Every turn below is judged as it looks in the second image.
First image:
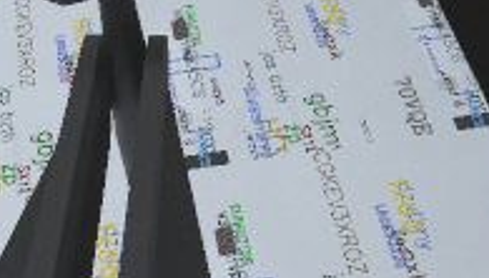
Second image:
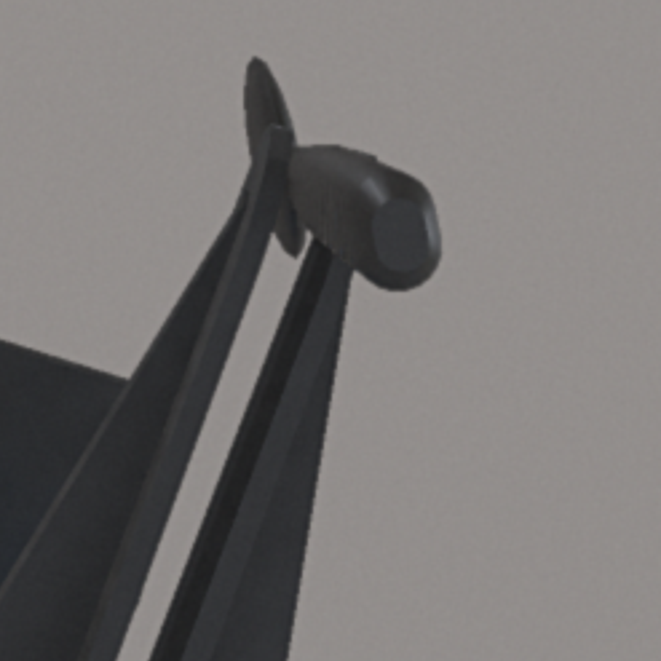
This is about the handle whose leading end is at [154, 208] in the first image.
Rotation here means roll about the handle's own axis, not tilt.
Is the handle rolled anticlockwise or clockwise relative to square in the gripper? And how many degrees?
28 degrees anticlockwise
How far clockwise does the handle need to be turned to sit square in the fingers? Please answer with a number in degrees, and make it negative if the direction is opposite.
28
